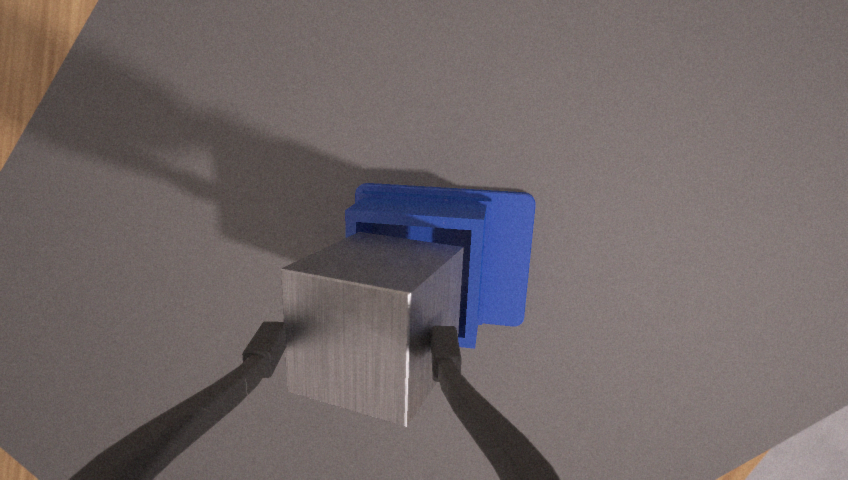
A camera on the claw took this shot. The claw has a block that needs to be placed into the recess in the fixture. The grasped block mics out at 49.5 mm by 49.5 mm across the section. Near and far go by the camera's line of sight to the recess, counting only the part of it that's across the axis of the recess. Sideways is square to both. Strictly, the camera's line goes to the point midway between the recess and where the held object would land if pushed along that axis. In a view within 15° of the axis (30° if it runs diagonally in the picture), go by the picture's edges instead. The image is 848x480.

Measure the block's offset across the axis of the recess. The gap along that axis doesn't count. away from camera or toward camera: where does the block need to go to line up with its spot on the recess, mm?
toward camera, 2 mm

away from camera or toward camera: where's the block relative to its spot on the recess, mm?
away from camera, 2 mm

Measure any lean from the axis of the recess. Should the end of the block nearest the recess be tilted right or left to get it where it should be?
left
